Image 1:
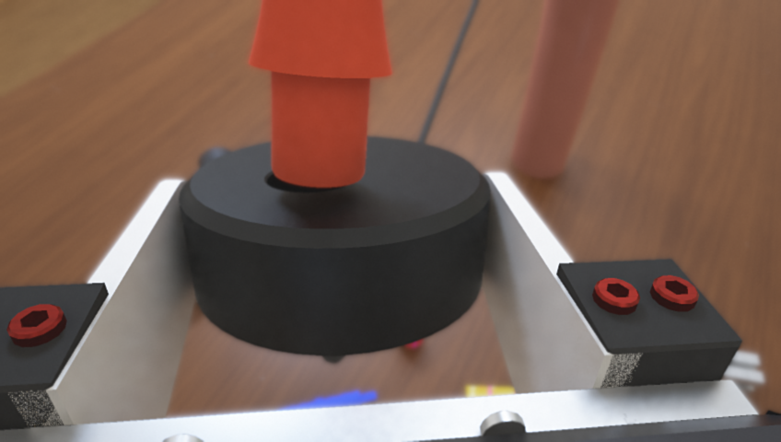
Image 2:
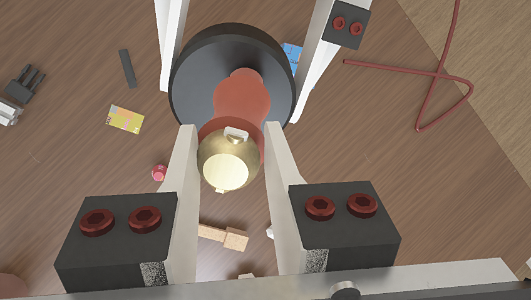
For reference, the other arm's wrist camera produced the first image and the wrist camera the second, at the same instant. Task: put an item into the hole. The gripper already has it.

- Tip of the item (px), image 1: x=318, y=173
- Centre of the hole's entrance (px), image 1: x=310, y=176
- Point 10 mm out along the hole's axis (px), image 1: x=307, y=125
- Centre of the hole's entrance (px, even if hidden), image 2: x=245, y=97
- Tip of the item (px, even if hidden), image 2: x=245, y=84
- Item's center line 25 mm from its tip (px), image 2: x=239, y=110
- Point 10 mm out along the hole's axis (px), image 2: x=245, y=106
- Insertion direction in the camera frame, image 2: [-0.04, -0.56, 0.83]
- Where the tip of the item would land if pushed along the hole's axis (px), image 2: x=245, y=81
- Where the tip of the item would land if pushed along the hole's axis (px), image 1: x=319, y=189
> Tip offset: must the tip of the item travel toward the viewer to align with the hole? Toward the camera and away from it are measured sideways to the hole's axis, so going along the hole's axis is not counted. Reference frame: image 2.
No
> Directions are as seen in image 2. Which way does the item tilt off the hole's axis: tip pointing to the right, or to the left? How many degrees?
Right, 4°
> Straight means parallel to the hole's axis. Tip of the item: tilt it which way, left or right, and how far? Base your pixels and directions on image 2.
4° to the left
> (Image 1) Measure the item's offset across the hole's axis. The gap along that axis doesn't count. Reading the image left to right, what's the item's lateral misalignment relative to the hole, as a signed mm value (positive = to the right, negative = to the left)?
+2 mm
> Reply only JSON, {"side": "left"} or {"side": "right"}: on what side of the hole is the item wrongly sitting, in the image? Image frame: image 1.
{"side": "right"}
